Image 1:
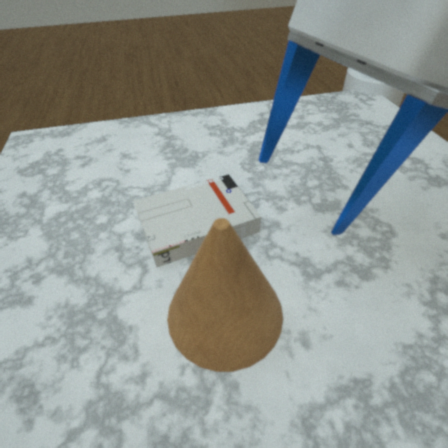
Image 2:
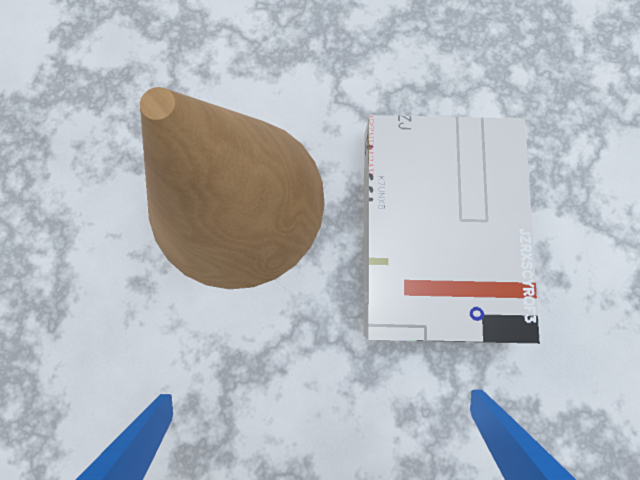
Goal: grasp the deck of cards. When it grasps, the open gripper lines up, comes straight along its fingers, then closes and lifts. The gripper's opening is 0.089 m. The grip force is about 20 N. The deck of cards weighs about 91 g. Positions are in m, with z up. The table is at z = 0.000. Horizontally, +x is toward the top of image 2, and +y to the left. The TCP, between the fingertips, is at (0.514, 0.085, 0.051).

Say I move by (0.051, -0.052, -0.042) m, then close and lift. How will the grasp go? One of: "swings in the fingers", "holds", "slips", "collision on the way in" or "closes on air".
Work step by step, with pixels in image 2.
Open fingertips: (338, 253) and (548, 250)
Their height above the table: 0.009 m
Way in: clear.
The fingers overlap it by 0.011 m from their tips.
Width at the pads: 0.066 m
Once gripped, the pads press on it head-on.
Weight: about 91 g
Center of mass: (443, 228)
The pads can hold that.
Answer: holds

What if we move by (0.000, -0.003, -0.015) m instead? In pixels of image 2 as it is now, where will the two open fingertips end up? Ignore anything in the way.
(197, 393) and (461, 389)

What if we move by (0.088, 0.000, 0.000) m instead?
(188, 126) and (454, 123)

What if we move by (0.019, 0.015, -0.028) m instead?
(162, 332) and (398, 328)

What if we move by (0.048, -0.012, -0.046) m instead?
(245, 260) and (449, 257)

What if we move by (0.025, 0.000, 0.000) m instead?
(177, 319) and (465, 315)

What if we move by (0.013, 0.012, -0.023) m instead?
(165, 351) and (411, 348)
